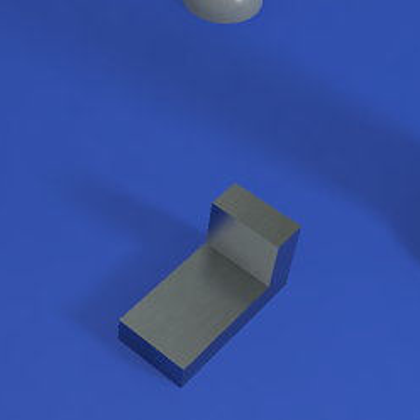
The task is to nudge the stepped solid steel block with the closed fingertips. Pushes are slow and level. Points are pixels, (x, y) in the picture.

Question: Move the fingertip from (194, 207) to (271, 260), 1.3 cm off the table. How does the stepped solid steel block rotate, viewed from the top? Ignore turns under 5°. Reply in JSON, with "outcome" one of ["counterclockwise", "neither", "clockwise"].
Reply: {"outcome": "clockwise"}
